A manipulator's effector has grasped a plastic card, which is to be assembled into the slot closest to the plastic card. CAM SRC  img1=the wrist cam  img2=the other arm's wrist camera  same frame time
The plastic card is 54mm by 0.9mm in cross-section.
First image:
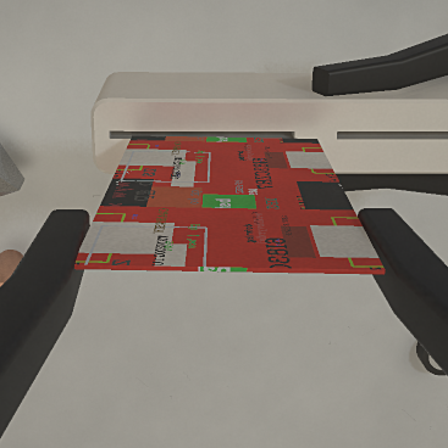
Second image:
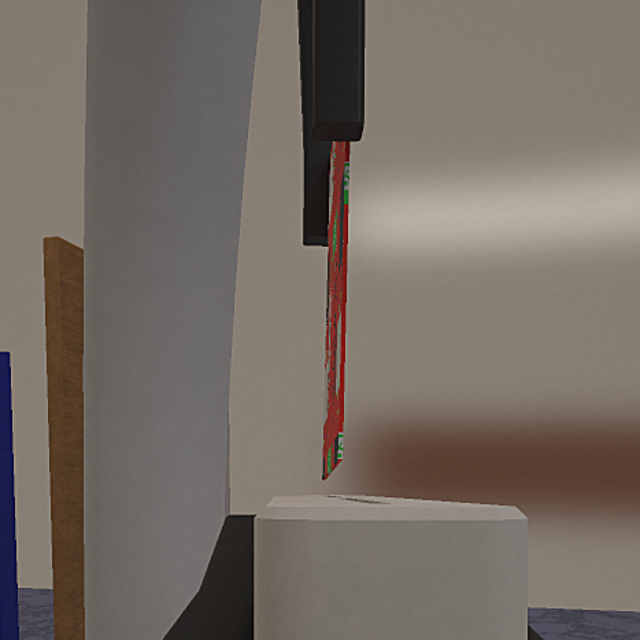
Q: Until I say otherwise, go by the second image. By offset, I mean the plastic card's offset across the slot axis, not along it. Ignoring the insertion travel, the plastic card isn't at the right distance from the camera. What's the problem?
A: It's too close to the camera.
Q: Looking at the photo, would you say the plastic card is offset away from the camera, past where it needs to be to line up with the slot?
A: No
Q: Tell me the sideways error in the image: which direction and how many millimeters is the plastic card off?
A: Right, 1 mm
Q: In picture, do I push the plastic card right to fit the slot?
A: No
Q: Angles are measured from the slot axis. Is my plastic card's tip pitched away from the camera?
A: No.
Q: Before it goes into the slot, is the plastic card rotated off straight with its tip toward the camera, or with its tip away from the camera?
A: It's rotated with its tip toward the camera.
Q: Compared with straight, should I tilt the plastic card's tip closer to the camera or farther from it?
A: Farther from the camera.
